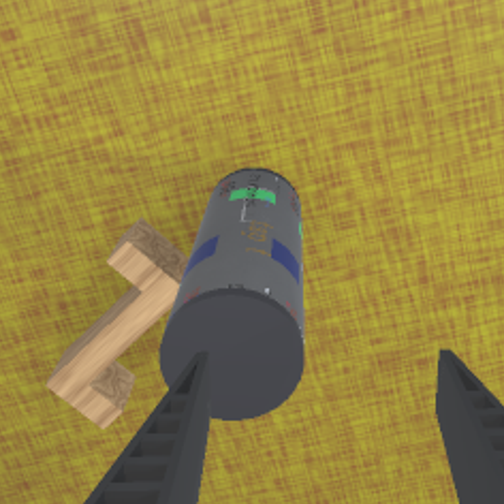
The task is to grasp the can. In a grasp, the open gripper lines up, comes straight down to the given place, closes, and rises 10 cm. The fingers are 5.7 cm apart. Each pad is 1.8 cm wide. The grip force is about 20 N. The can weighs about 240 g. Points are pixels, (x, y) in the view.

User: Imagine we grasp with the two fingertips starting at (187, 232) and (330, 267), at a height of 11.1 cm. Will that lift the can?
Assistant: No
